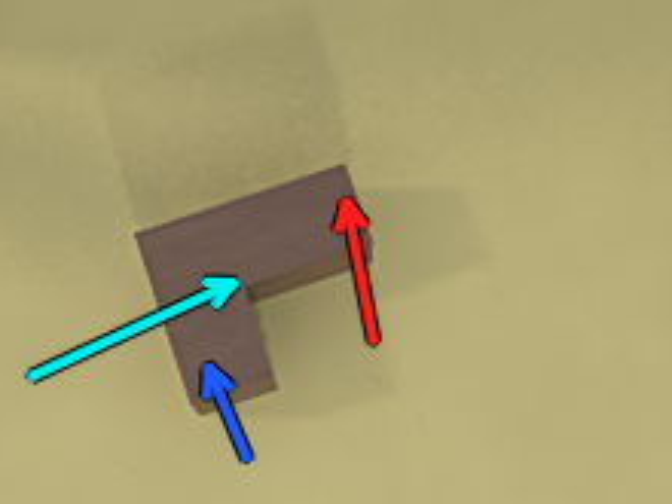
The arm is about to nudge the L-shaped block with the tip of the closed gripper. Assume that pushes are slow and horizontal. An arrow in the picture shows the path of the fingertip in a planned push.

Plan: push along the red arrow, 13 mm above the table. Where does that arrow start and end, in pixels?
From [373, 340] to [346, 202]

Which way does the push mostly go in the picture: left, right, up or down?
up

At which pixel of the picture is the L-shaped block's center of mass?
[245, 279]

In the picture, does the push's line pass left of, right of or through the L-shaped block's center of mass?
Right of it

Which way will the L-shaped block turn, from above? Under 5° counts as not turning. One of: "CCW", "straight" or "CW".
CCW
